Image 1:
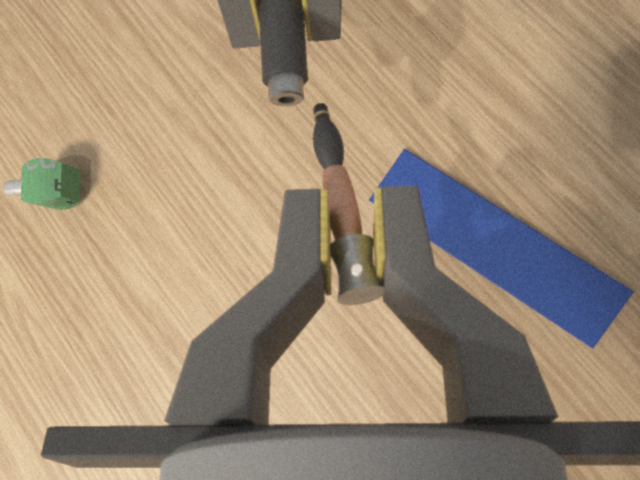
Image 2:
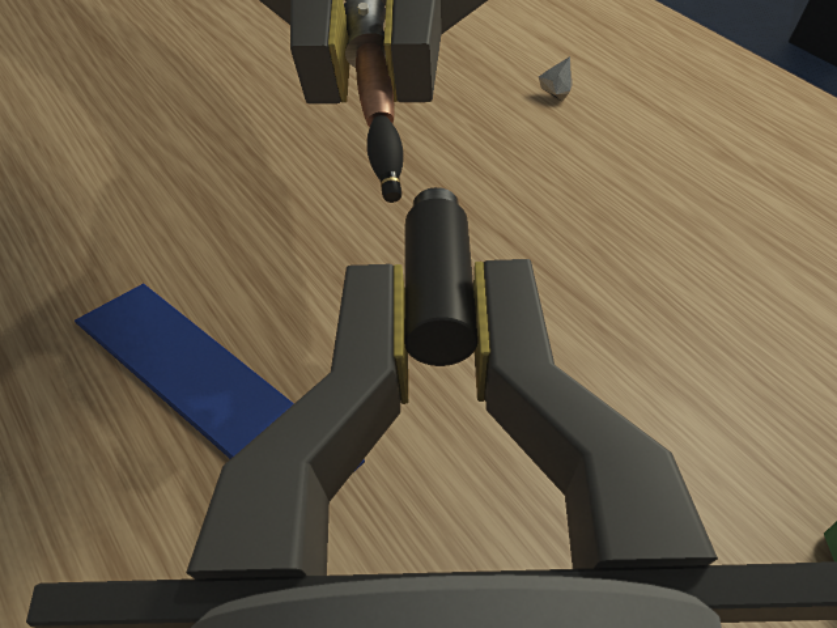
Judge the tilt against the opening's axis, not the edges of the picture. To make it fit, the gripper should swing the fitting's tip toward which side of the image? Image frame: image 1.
Right
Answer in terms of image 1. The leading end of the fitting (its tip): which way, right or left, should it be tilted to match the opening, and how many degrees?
Right, 6°
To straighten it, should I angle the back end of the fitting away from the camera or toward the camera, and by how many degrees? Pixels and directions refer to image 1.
Away from the camera, 17 degrees
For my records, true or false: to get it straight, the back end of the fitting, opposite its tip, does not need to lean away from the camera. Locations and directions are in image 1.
False
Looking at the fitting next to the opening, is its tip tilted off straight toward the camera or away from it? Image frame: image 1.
Its tip is tilted off away from the camera.
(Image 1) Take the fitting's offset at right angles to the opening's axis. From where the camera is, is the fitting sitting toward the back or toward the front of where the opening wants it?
front
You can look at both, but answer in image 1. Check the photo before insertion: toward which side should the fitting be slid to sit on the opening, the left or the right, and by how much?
The left, 9 mm
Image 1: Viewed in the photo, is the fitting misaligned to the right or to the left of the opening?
Right
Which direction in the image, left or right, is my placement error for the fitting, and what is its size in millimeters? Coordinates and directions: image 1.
Right, 9 mm
